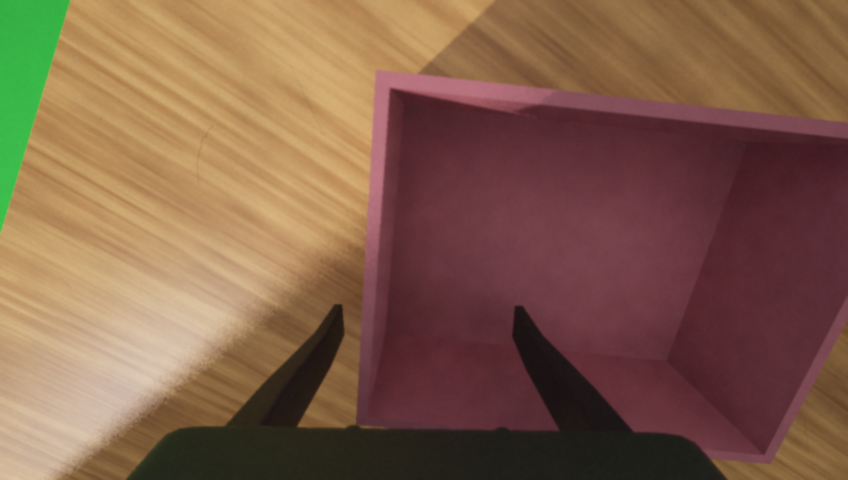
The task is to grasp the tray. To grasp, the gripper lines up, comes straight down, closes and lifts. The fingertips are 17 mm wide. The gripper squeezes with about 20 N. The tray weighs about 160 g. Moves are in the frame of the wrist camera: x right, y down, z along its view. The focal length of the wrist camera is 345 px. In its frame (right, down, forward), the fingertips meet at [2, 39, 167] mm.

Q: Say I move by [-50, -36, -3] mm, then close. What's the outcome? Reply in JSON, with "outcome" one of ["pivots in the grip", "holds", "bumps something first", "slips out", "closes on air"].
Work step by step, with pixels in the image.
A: Open fingertips: [238, 245] and [410, 246]
Their height above the table: 5 mm
Way in: clear.
The fingers overlap it by 54 mm from their tips.
Width at the pads: 5 mm
Once gripped, the pads press on it head-on.
Weight: about 160 g
Center of mass: [564, 260], 77 mm horizontally from the middle of where it's gripped
The pads can hold that.
Answer: {"outcome": "holds"}

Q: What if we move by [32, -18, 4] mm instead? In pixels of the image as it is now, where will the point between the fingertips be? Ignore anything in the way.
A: [492, 282]
